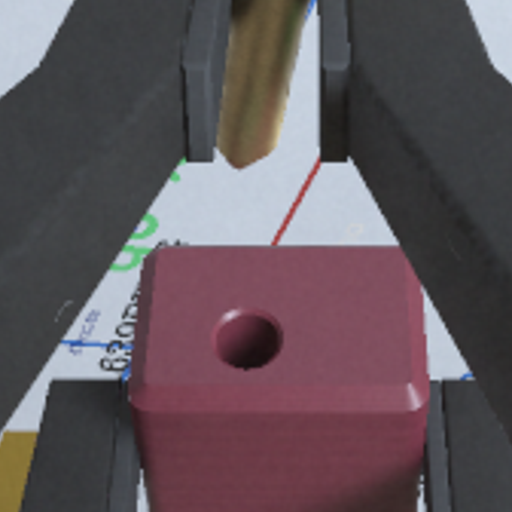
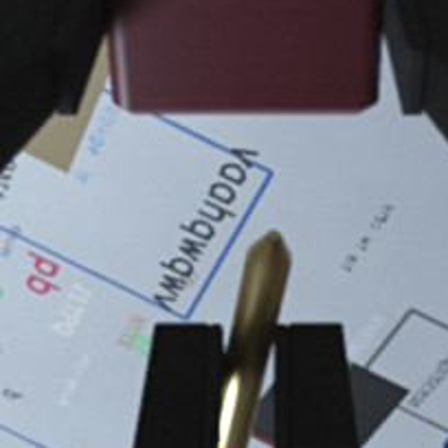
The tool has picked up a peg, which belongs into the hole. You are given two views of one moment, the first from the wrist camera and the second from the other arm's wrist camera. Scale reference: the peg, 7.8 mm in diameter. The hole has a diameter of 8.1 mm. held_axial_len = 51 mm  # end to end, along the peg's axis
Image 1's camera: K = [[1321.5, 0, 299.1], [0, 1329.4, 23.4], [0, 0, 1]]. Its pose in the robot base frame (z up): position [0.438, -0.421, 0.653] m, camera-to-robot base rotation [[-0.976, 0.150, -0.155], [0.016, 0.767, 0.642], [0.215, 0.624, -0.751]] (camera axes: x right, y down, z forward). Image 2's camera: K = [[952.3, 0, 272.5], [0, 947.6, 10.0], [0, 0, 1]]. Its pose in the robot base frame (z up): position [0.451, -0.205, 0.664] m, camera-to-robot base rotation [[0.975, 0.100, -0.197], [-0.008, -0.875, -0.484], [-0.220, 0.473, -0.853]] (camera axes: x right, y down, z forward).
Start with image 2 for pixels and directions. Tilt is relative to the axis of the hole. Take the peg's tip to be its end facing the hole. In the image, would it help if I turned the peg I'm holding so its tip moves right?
No
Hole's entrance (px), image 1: (247, 338)

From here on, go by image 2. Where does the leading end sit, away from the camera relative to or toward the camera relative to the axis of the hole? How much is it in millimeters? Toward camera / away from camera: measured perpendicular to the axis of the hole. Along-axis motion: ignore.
3.3 mm away
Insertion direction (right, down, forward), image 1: [0.01, 0.73, 0.68]
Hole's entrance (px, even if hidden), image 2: (274, 90)

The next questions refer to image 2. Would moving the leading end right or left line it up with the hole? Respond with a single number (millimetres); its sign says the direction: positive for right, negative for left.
0.0
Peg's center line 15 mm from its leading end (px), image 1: (257, 67)
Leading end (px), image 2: (274, 234)
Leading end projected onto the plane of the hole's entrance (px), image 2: (274, 78)
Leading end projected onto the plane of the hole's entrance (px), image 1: (247, 316)
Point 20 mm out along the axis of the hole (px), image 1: (241, 239)
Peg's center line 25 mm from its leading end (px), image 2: (249, 344)

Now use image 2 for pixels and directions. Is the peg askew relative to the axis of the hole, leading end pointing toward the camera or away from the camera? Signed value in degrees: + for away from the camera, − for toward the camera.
-0.4

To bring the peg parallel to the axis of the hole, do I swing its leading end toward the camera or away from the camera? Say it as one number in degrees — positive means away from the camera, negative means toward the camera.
0.4
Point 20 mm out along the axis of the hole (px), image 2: (274, 199)
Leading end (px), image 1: (238, 161)
